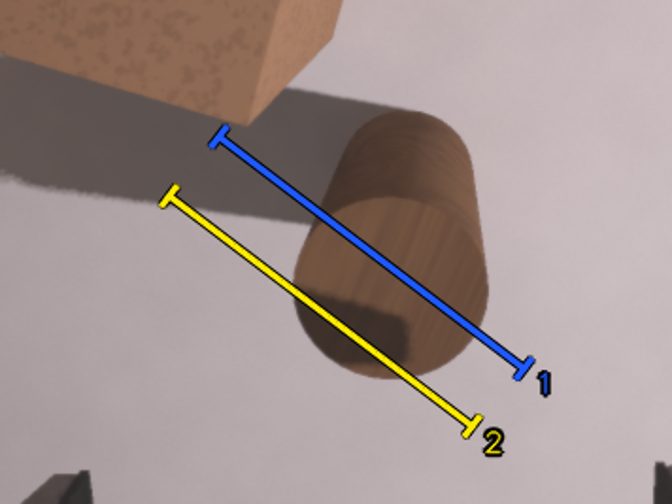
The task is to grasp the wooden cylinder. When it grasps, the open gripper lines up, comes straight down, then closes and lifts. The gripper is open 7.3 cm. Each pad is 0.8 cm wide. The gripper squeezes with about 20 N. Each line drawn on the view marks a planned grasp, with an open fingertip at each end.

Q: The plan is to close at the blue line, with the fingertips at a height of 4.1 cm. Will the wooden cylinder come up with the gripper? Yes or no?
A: Yes
